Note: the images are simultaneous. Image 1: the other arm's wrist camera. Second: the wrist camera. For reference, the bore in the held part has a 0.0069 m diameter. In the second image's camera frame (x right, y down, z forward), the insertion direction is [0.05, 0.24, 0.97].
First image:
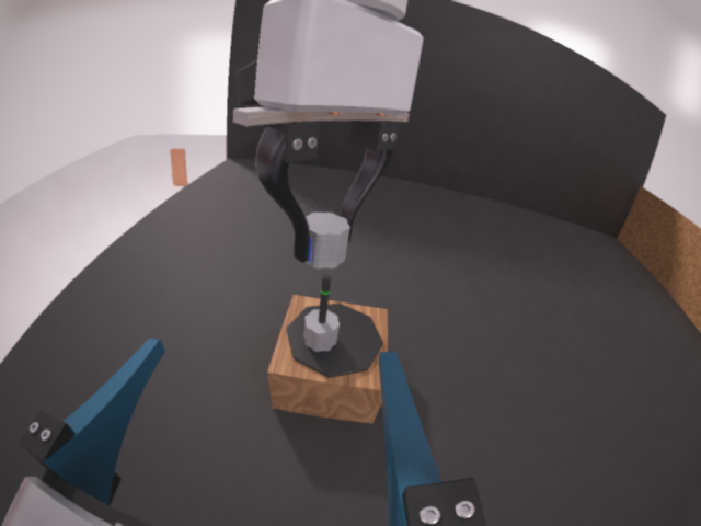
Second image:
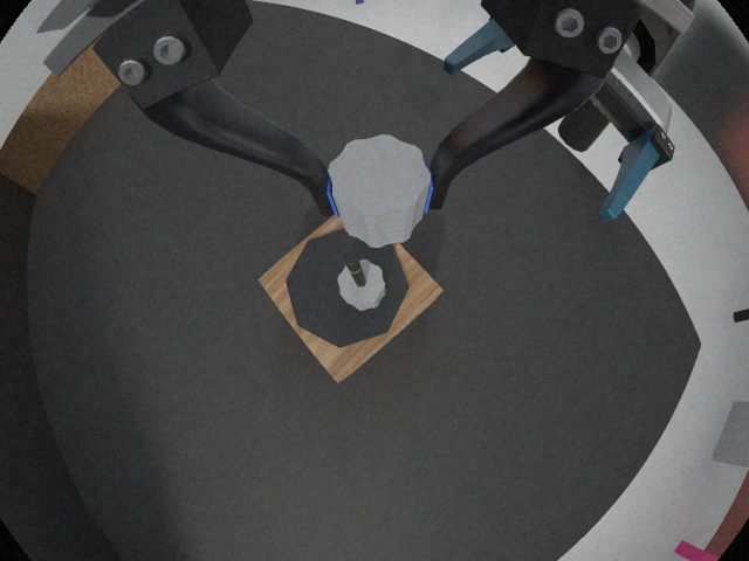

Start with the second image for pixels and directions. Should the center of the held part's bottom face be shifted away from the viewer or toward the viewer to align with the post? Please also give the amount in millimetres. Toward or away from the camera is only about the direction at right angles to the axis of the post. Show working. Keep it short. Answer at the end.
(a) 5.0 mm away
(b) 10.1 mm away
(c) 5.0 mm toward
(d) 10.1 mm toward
The second image: lower end at x=381, y=210, post at x=350, y=257
The first image: lower end at x=322, y=255, post at x=327, y=276
Let g be the gap along the axis, d the offset away from the second image's camera, and s the offset to the right in the second image
s ≈ 16.2 mm
In the second image it looks 11.5 mm out along the axis: 0.34 g + 0.92 d - 0.18 s = 11.5
In the first image it looks 12.9 mm out along the axis: 0.79 g - 0.33 d - 0.51 s = 12.9
Solving: g = 28.9 mm, d = 5.0 mm
Final answer: c
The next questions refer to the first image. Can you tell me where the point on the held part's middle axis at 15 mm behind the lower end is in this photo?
x=324, y=235
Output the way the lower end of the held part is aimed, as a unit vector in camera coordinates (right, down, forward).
[-0.14, 0.81, 0.56]
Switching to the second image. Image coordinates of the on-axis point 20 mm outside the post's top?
x=343, y=241
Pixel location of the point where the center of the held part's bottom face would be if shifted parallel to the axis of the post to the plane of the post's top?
x=383, y=240
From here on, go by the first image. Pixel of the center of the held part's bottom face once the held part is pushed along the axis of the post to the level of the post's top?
x=318, y=290
